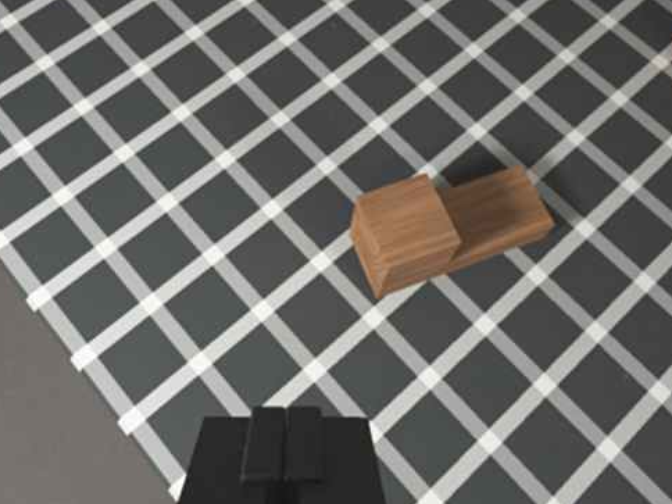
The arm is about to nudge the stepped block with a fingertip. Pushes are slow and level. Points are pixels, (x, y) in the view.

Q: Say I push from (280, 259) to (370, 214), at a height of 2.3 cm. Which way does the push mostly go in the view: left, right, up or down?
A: right

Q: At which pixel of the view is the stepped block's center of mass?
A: (432, 231)

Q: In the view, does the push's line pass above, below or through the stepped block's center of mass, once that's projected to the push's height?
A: Above it

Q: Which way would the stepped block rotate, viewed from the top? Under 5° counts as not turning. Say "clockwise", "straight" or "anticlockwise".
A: clockwise
